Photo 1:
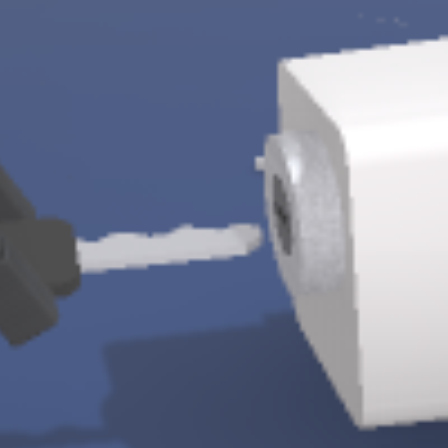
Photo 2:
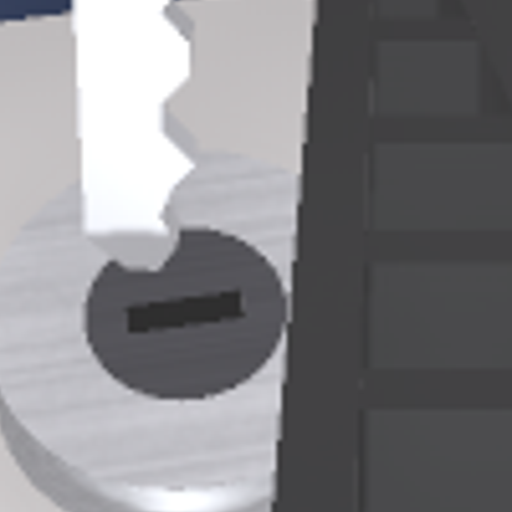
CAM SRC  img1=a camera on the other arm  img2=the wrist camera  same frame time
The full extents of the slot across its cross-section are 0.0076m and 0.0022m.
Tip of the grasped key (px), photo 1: (261, 234)
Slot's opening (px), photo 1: (282, 215)
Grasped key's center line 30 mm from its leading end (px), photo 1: (71, 255)
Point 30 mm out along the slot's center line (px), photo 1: (93, 238)
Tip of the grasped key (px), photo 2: (144, 257)
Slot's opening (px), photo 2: (185, 312)
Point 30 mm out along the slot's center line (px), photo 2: (163, 19)
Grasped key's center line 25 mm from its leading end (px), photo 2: (137, 9)
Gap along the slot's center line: 4.0 mm
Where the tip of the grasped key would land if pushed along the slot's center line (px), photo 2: (147, 292)
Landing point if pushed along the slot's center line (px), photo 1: (286, 231)
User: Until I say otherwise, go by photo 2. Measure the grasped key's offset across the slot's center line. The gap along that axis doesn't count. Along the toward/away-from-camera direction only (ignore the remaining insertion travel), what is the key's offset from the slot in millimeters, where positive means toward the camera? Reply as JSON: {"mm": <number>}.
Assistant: {"mm": -1.8}
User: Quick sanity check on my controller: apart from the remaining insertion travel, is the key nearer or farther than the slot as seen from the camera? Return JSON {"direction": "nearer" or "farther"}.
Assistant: {"direction": "farther"}
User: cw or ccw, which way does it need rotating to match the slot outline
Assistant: ccw
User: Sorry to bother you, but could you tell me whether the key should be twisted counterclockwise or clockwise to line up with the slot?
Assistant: Counterclockwise
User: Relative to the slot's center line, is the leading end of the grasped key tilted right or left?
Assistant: Left
